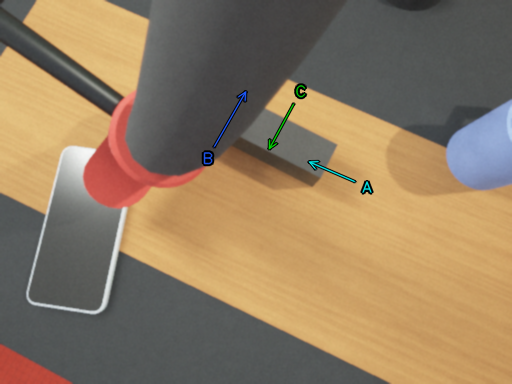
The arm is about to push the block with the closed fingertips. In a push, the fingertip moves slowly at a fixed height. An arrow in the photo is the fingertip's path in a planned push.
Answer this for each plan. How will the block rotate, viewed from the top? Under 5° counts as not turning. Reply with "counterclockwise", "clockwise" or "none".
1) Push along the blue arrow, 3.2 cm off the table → clockwise
